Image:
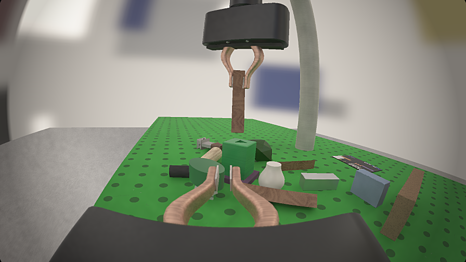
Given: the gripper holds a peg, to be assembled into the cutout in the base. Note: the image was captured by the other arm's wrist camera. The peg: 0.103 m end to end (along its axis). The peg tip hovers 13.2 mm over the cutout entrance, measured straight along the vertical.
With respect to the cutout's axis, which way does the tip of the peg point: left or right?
Right
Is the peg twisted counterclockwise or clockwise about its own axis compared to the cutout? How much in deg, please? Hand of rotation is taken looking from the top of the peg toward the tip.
Can't tell exactly from this view: probably between 19.0° clockwise and 19.0° counterclockwise. I'd look again from closer, or from another side.
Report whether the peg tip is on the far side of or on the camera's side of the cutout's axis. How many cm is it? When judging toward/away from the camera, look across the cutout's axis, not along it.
Hard to tell from this view: somewhere between 1.00 cm to the camera's side and 1.80 cm to the far side. A closer look or another angle would help.
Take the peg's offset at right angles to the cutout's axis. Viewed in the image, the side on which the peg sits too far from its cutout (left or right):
Left
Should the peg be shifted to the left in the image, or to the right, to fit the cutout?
It should be shifted to the right.
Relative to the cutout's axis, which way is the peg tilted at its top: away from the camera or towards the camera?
Away
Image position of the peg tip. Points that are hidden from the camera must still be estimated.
x=237, y=132
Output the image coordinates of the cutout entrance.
x=240, y=141
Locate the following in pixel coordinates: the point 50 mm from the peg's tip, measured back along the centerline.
x=238, y=101
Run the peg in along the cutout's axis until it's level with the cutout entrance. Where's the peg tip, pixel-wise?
x=236, y=141
